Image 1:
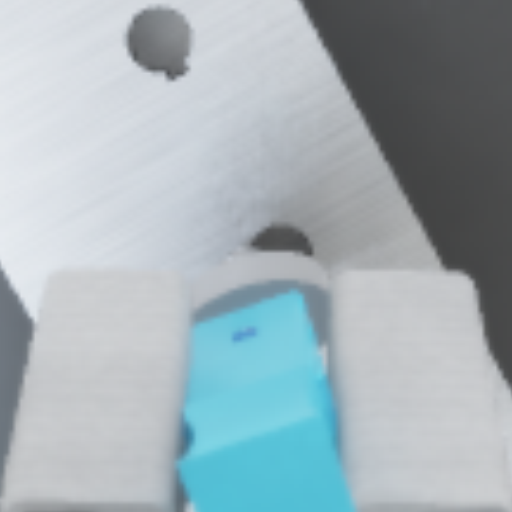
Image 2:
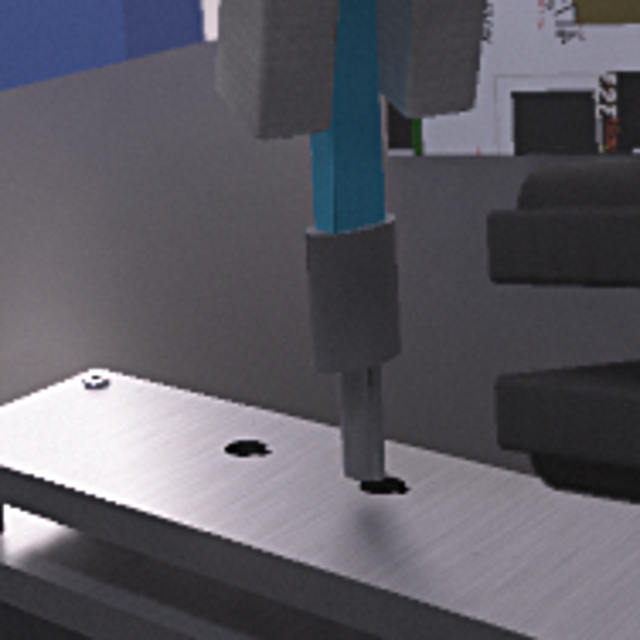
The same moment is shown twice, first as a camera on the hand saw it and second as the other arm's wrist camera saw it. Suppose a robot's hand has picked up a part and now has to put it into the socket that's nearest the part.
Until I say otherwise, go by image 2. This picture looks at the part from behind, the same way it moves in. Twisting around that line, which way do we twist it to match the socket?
Counterclockwise.
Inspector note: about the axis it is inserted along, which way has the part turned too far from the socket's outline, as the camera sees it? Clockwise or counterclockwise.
clockwise
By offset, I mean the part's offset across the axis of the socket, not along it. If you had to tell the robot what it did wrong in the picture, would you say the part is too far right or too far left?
I'd say it's too far left.
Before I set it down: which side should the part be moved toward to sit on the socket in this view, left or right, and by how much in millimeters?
Right, 2.3 millimeters
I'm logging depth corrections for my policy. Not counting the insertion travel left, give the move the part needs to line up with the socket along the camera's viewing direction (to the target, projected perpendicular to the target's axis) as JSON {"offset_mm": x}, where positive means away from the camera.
{"offset_mm": 2.4}
